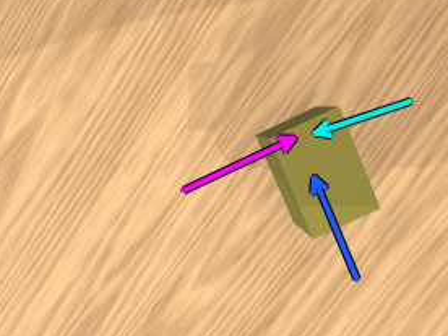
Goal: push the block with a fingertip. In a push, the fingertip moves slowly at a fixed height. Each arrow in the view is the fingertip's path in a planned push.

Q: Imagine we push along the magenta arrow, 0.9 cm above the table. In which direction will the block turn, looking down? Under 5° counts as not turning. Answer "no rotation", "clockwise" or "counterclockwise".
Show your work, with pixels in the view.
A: The push goes from (184, 190) to (293, 138).
In the view, it goes mostly right.
The center of mass is at (314, 169). Projected to the push's height, it's at (309, 167).
The push's line passes above the center of mass.
Pushing right, above the center of mass, turns it clockwise.
Answer: clockwise
